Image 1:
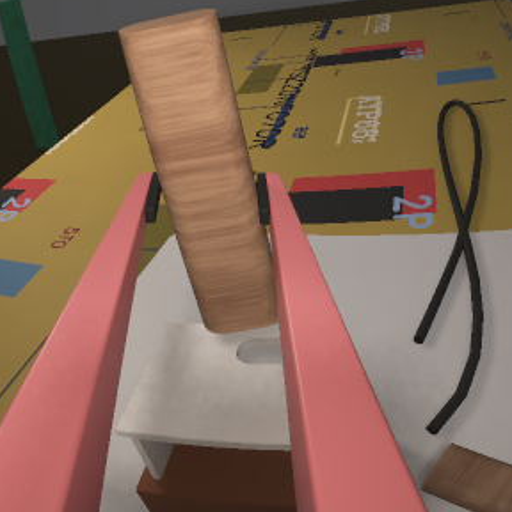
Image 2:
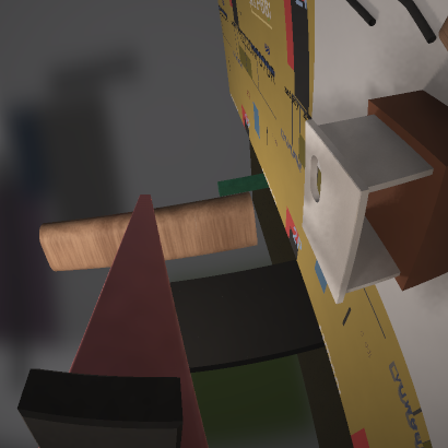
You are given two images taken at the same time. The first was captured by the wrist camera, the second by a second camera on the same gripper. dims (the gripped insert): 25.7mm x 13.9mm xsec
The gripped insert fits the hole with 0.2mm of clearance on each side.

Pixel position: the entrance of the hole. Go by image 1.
[270, 350]

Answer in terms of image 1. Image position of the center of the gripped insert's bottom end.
[244, 316]

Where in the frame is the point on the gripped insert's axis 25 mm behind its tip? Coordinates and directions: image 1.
[227, 254]

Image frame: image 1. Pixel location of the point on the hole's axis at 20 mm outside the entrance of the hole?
[261, 313]

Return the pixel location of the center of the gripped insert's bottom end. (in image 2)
[253, 218]

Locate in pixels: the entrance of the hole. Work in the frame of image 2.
[315, 179]

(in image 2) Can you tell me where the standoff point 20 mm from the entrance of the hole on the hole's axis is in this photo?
[277, 187]

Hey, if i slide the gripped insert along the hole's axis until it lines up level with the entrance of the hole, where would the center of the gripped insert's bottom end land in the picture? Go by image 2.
[330, 201]

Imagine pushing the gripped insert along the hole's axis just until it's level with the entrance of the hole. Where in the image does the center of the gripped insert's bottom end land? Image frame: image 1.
[264, 388]

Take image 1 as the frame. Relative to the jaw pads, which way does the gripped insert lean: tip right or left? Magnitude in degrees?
12° right

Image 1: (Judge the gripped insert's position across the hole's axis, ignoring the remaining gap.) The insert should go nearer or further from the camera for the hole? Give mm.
Further, 18.4 mm.

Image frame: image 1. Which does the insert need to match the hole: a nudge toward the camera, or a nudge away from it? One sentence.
It needs a nudge away from the camera.

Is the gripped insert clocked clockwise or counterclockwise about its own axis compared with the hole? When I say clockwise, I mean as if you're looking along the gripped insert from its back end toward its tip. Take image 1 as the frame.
Counterclockwise

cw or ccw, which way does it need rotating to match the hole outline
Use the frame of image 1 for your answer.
cw

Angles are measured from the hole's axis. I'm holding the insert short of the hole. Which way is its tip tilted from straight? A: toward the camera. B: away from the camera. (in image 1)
A

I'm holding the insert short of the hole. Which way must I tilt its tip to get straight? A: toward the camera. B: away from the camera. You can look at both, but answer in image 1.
B
